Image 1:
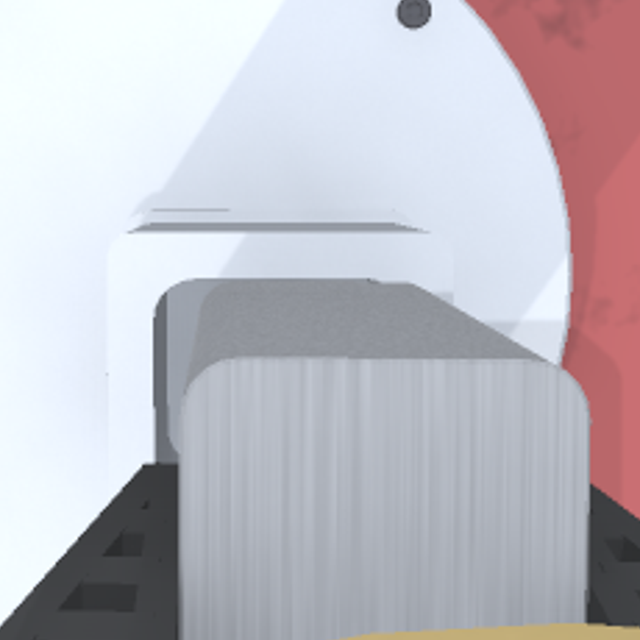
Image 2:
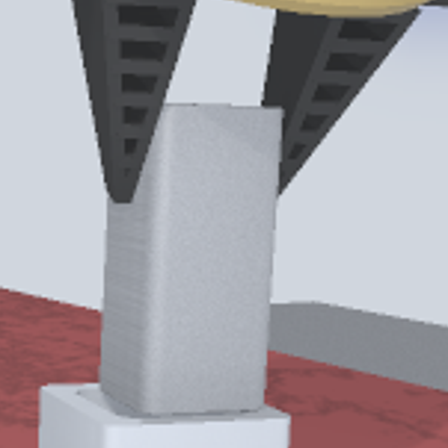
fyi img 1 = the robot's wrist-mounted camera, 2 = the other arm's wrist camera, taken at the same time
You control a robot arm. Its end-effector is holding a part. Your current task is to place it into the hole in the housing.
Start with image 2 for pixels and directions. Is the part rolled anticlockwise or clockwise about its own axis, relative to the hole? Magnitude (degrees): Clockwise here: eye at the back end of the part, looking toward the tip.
Clockwise, 0.5 degrees
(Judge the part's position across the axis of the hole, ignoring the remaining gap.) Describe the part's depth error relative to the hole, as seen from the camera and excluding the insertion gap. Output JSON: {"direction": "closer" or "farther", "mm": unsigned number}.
{"direction": "farther", "mm": 3}
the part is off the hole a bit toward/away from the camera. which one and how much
away, 3 mm
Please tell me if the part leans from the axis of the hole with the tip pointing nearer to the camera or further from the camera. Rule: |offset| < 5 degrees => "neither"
neither
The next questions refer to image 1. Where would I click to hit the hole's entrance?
[279, 404]
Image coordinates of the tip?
[317, 399]
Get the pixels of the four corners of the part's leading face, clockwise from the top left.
[199, 280], [437, 281], [435, 518], [198, 515]
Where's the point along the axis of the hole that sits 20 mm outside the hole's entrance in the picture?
[287, 434]
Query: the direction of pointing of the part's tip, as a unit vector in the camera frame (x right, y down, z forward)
[0.02, -0.04, 1.00]
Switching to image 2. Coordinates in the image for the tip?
[179, 398]
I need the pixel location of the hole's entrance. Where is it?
[161, 401]
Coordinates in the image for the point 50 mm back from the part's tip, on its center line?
[191, 188]
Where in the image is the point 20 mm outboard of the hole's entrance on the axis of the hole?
[165, 317]
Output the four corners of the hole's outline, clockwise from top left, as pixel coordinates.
[69, 389], [195, 384], [259, 413], [122, 419]
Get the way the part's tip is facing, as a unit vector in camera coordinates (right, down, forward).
[-0.04, 0.98, 0.18]
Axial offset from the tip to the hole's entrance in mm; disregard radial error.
0 mm
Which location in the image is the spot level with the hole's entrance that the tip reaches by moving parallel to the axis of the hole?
[179, 399]
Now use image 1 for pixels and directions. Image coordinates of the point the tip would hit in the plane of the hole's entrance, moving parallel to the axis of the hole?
[317, 399]
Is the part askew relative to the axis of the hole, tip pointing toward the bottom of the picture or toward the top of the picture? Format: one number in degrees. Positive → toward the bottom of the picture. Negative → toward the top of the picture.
-0.4
